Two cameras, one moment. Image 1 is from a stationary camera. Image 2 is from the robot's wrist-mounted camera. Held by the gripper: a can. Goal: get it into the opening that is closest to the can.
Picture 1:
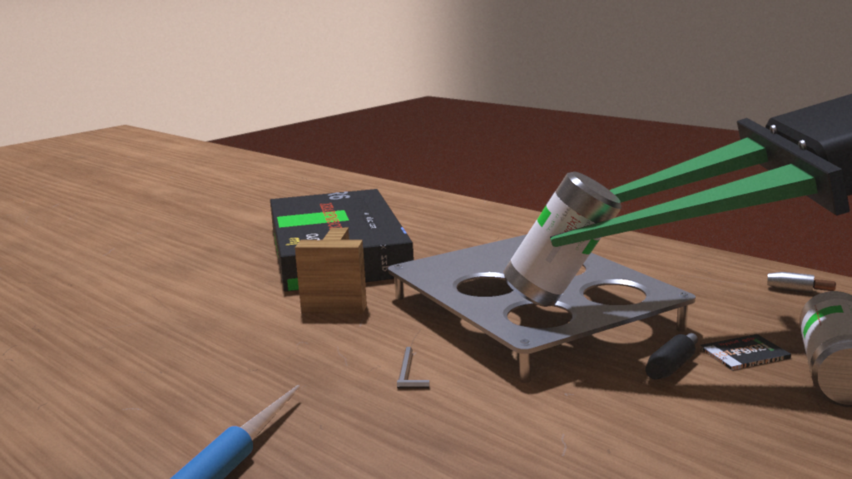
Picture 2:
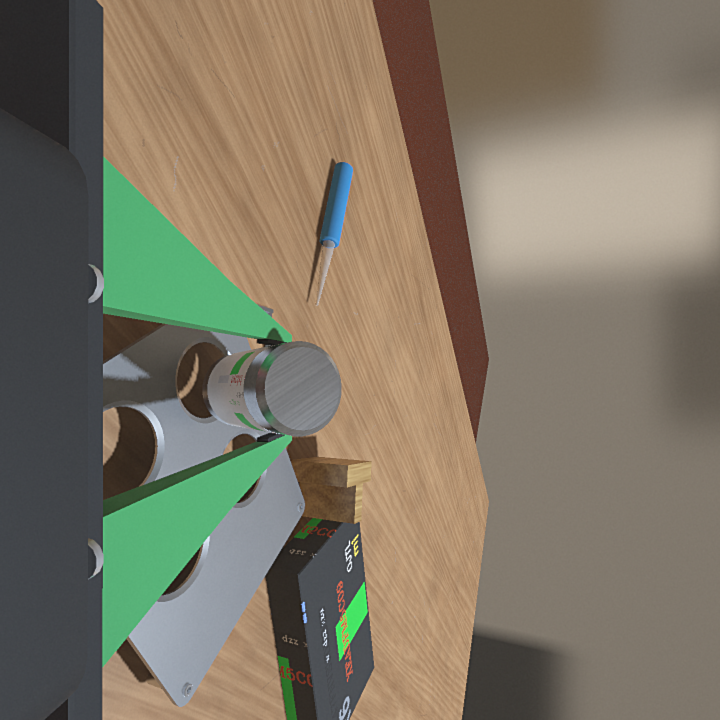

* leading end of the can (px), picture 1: (527, 290)
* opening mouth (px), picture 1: (539, 313)
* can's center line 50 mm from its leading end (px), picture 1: (585, 203)
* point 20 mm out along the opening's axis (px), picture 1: (539, 273)
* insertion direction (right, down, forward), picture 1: [0.04, 0.95, 0.31]
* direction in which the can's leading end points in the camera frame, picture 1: [-0.49, 0.81, 0.31]
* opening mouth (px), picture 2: (208, 380)
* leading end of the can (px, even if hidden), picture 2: (237, 389)
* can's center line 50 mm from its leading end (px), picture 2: (290, 388)
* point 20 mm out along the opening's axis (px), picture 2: (248, 380)
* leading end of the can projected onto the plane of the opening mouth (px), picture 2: (217, 389)
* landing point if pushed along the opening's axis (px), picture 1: (527, 310)
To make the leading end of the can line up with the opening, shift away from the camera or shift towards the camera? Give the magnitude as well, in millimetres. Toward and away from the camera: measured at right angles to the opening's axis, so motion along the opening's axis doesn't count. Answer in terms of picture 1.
towards, 3 mm
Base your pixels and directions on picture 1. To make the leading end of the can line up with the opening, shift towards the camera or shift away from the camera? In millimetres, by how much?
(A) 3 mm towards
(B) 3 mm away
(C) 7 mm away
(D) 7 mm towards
A
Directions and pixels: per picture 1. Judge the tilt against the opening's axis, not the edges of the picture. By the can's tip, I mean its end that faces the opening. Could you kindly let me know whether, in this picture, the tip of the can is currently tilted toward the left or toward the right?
The tip is tilted toward the left.
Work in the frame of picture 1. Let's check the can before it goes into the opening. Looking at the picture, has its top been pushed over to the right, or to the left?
Right
